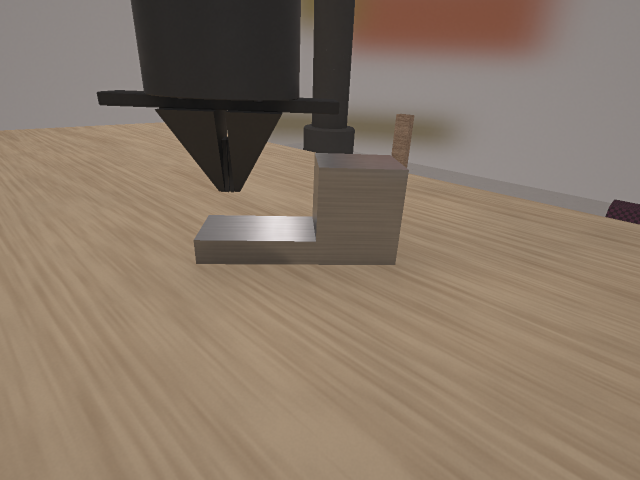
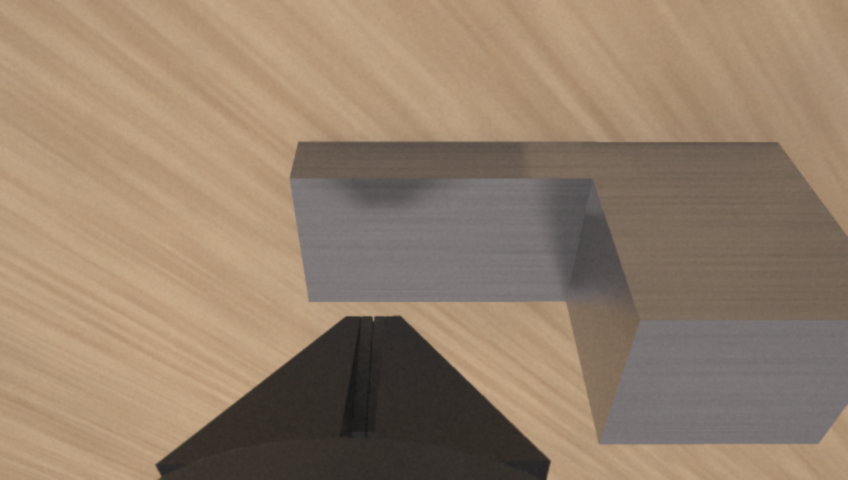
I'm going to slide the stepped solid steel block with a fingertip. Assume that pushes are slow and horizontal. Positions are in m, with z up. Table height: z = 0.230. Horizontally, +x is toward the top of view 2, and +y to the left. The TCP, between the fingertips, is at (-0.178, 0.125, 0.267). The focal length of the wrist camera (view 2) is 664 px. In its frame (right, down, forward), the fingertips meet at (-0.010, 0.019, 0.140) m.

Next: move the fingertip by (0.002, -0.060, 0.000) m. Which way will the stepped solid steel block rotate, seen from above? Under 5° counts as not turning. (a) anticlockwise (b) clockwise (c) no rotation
c

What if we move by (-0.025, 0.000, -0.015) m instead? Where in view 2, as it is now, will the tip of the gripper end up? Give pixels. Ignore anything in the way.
(382, 349)

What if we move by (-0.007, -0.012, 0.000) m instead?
(433, 347)

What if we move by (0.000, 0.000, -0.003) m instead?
(375, 318)
